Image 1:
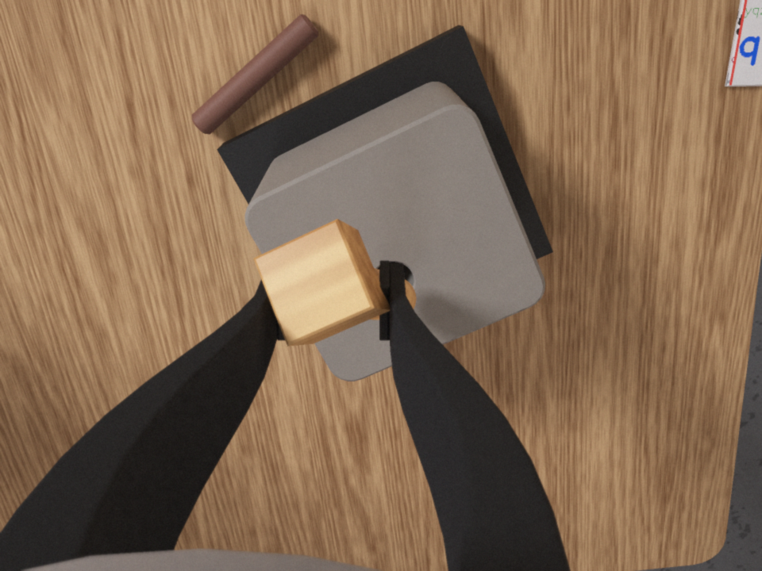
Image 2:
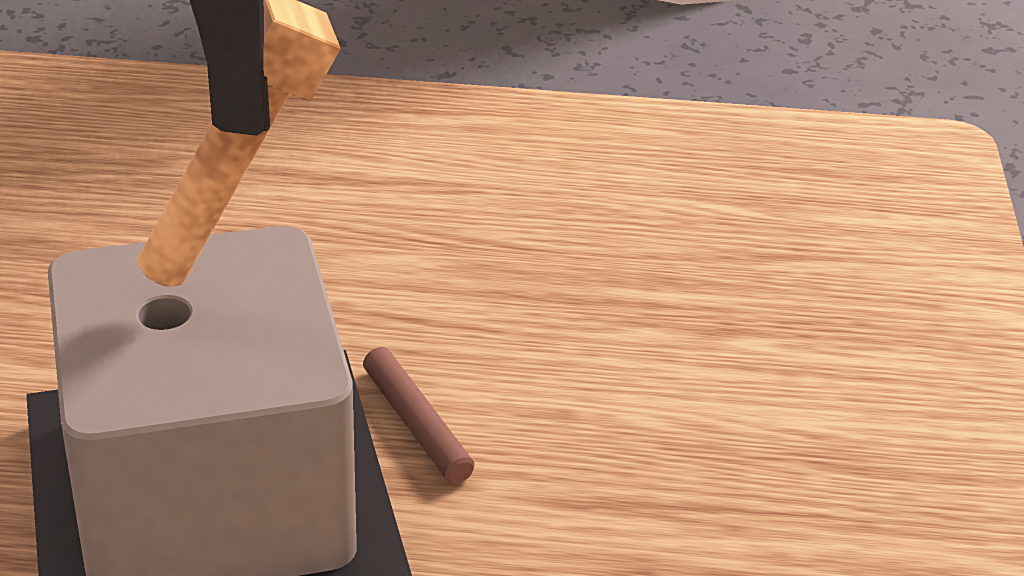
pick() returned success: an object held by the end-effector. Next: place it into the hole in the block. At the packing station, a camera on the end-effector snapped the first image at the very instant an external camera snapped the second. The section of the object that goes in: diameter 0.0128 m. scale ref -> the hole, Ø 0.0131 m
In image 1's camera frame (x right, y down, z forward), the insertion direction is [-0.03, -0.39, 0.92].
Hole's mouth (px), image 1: (393,282)
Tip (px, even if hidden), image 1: (395,298)
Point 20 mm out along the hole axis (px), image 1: (396,309)
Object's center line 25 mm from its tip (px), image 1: (376,295)
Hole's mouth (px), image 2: (164,312)
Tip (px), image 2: (159,273)
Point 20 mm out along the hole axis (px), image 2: (157,249)
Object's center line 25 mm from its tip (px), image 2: (202,194)
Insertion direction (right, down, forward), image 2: [-0.04, 0.79, 0.61]
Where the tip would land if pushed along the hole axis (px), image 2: (163,312)
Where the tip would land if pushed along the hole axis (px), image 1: (393,282)

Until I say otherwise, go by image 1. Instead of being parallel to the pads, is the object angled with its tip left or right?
Right

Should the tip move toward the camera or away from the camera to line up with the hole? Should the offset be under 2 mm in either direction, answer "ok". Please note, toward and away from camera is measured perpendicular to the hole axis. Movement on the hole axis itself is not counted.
ok

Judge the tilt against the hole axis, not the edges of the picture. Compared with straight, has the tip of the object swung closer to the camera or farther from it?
farther

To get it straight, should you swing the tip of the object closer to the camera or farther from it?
closer
